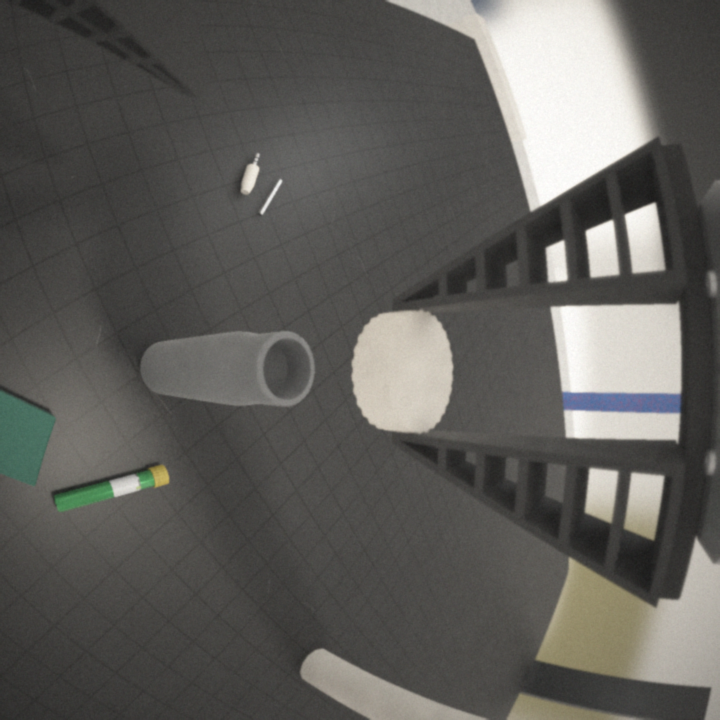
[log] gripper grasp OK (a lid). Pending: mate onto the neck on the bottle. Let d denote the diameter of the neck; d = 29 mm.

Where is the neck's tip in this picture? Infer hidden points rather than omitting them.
(288, 369)
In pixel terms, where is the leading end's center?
(390, 371)
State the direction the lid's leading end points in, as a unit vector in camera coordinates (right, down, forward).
[-0.77, 0.00, 0.64]
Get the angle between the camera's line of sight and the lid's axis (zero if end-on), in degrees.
53.9
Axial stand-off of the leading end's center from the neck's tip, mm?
48.0 mm
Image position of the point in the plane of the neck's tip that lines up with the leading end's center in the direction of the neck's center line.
(289, 370)
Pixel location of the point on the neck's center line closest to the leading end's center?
(389, 369)
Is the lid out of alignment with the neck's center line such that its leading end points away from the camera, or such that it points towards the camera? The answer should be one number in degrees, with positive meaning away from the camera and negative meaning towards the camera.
0.0
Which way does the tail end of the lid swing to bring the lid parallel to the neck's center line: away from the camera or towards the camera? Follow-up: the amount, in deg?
0.0 degrees
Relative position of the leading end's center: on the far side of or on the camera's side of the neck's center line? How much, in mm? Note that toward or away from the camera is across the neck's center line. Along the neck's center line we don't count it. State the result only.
0.6 mm to the far side
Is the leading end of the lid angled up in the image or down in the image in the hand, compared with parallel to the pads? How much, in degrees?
0.0 degrees
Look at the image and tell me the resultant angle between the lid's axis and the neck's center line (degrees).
0.0
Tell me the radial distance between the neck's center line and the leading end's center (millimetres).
0.8
